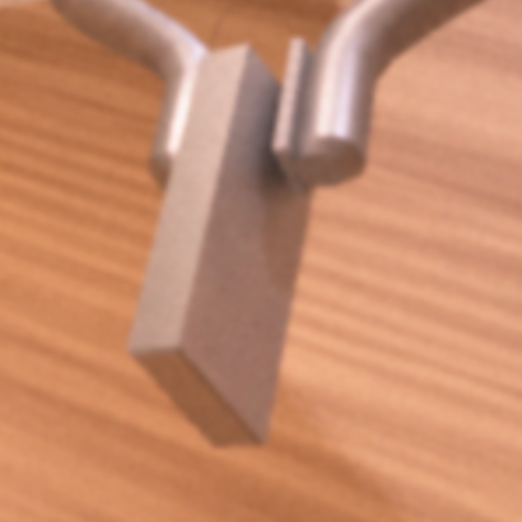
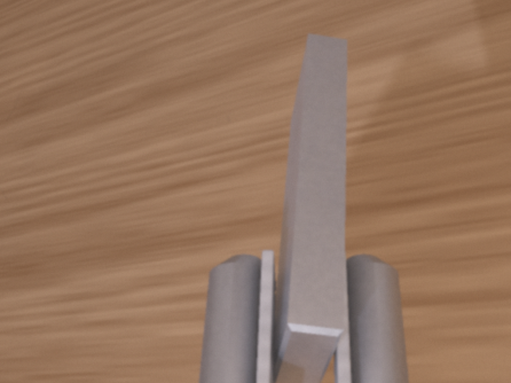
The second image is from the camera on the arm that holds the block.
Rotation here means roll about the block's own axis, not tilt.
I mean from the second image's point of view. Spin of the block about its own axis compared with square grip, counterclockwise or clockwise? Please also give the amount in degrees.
clockwise, 9°
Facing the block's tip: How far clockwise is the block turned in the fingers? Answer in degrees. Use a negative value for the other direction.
-9
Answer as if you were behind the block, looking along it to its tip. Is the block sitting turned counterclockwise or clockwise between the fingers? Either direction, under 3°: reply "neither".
clockwise
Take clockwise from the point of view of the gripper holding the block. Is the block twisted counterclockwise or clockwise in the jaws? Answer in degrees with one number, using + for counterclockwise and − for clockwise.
-9
